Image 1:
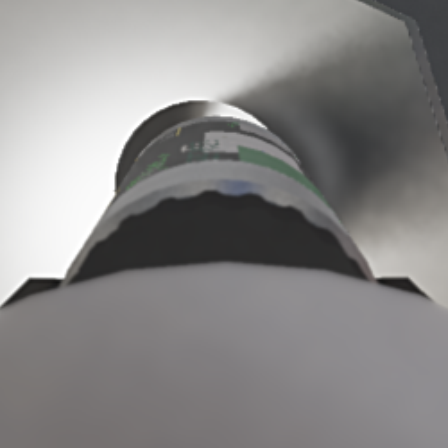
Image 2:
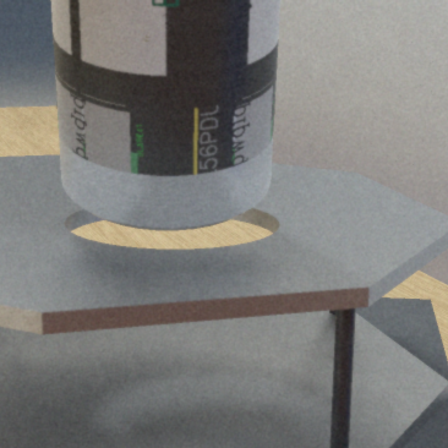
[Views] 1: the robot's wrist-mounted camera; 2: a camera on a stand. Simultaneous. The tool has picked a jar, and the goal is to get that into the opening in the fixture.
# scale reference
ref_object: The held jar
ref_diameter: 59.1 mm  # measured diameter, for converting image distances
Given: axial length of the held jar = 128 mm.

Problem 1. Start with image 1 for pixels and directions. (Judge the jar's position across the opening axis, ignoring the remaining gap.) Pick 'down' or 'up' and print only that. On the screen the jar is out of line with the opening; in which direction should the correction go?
up
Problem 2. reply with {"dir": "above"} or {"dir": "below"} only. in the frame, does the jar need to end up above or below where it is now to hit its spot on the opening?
{"dir": "above"}
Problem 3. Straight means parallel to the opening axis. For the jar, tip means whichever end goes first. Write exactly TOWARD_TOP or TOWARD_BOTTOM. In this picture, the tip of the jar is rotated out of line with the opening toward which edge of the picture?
TOWARD_BOTTOM
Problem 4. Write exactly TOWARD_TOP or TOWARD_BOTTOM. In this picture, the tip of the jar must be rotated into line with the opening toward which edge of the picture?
TOWARD_TOP
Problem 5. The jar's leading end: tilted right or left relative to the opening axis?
left
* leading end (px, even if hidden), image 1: (217, 211)
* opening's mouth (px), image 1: (202, 198)
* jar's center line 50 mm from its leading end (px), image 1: (217, 253)
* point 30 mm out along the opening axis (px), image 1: (172, 219)
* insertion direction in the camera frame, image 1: [0.28, -0.31, 0.91]
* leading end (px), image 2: (166, 181)
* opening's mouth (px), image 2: (172, 221)
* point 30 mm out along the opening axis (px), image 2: (173, 120)
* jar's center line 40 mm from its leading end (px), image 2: (166, 48)
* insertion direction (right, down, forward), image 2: [-0.03, 0.96, 0.29]
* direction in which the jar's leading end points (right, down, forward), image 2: [-0.05, 0.83, 0.55]
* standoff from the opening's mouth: 14 mm
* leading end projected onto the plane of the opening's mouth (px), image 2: (166, 229)
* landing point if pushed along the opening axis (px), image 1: (229, 202)
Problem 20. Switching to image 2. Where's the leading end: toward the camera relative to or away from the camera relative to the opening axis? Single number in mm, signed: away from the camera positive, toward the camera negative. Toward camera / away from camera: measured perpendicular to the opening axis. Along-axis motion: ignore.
-9
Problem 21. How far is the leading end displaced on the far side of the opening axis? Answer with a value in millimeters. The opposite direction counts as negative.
-9
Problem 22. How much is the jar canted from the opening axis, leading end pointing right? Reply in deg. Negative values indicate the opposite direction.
0
